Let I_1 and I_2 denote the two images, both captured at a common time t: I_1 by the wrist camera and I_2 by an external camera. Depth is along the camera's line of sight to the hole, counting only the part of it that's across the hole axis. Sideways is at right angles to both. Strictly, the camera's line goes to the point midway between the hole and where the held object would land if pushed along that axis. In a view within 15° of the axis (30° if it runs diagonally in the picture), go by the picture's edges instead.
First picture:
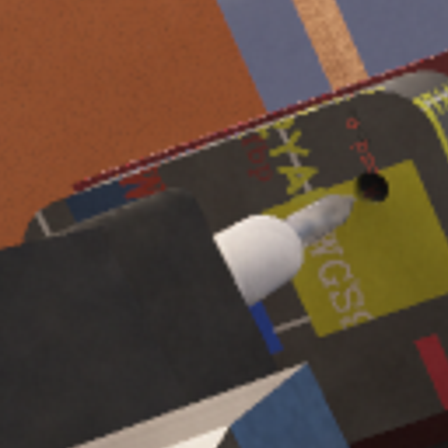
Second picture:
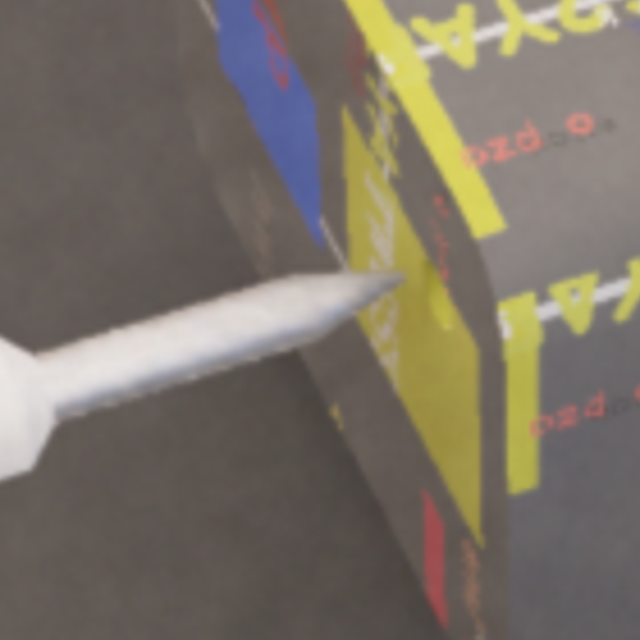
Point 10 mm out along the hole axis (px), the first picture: x=339, y=207
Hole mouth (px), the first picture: x=371, y=188
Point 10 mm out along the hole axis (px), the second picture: x=273, y=345
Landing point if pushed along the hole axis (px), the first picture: x=356, y=196
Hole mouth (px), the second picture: x=436, y=294
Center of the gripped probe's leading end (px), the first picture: x=352, y=198
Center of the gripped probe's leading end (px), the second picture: x=403, y=276

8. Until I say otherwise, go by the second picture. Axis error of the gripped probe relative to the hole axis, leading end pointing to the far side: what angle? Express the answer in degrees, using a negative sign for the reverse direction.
0
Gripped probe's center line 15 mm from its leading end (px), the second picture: x=158, y=353
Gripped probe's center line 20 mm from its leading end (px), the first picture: x=282, y=241

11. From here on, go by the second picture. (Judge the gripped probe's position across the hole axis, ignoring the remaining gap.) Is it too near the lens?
No

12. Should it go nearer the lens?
Yes
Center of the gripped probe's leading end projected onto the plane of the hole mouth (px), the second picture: x=421, y=270

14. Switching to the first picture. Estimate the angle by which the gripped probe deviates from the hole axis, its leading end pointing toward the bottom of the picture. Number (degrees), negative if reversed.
0
